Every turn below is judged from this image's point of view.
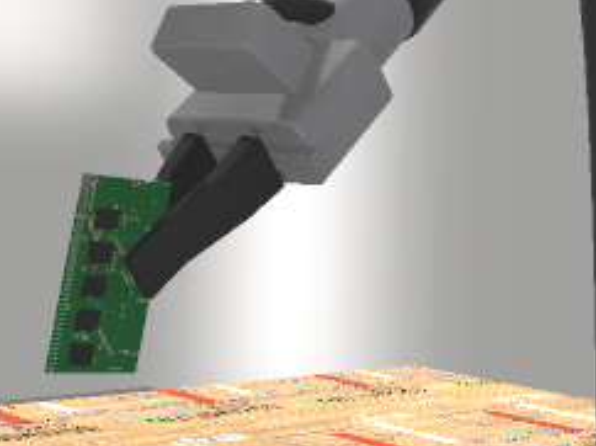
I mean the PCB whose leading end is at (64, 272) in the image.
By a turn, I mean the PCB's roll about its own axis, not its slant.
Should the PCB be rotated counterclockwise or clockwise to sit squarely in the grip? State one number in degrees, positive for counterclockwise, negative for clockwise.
9
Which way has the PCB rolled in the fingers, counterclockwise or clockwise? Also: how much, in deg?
9° clockwise
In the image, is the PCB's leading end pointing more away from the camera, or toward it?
Toward
